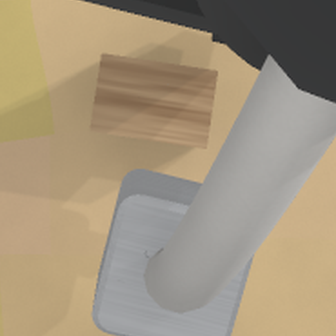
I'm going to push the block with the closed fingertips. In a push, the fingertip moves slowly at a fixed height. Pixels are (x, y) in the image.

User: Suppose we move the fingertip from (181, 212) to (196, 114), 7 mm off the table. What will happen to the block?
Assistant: It slides, and turns counterclockwise by about 35° (seen from above).
